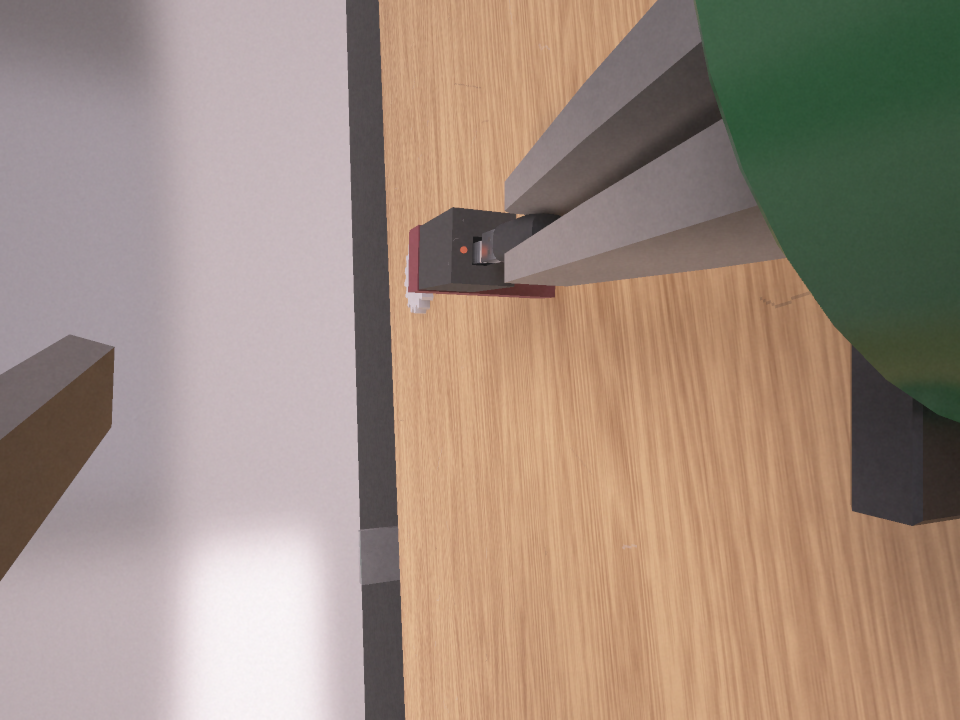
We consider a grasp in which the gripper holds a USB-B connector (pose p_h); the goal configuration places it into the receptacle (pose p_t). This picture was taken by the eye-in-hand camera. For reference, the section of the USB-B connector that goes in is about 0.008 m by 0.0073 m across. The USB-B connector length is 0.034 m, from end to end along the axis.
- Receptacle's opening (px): (484, 251)
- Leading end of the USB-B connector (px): (493, 249)
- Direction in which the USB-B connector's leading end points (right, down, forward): [-0.36, -0.08, 0.93]
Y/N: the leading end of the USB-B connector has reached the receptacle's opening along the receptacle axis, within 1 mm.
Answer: No
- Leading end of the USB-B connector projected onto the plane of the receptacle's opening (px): (484, 251)
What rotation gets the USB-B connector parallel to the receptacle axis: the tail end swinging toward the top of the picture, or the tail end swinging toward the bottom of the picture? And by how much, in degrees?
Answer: 0 degrees
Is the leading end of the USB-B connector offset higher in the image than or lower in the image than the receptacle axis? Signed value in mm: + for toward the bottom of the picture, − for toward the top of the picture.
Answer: 0
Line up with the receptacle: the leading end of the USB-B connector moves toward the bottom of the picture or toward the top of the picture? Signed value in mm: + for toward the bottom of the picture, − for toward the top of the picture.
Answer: 0
